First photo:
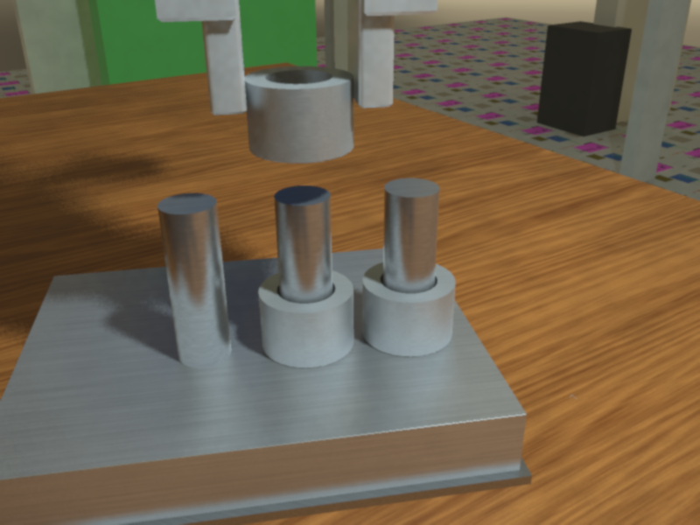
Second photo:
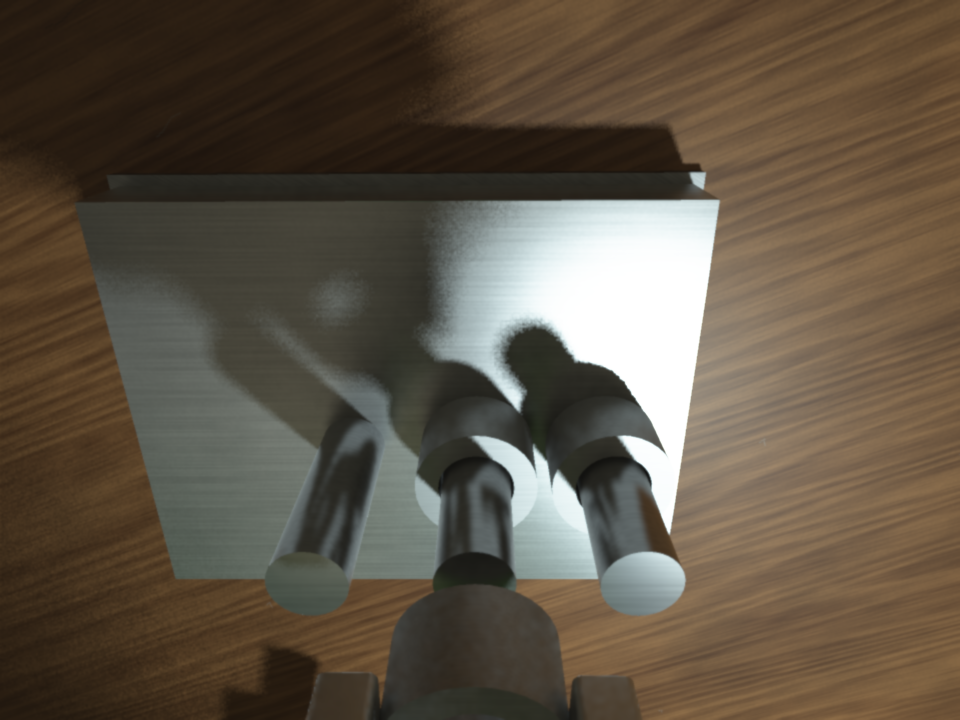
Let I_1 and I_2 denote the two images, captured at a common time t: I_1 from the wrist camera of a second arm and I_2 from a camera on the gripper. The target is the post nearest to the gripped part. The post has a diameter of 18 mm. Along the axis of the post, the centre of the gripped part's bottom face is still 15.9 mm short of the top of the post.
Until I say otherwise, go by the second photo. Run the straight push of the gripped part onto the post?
Yes. It's lined up and straight, so push it straight on.
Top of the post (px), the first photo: (302, 195)
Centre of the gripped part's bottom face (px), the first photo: (301, 147)
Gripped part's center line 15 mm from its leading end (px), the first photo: (299, 98)
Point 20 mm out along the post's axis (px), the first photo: (299, 133)
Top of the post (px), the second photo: (474, 584)
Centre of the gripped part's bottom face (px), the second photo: (475, 646)
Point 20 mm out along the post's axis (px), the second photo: (473, 664)
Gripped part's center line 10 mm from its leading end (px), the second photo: (474, 693)
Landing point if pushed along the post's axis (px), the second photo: (476, 585)
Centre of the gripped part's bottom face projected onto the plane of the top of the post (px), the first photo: (303, 195)

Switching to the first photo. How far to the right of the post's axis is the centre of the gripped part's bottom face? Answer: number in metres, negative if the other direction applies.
0.0004
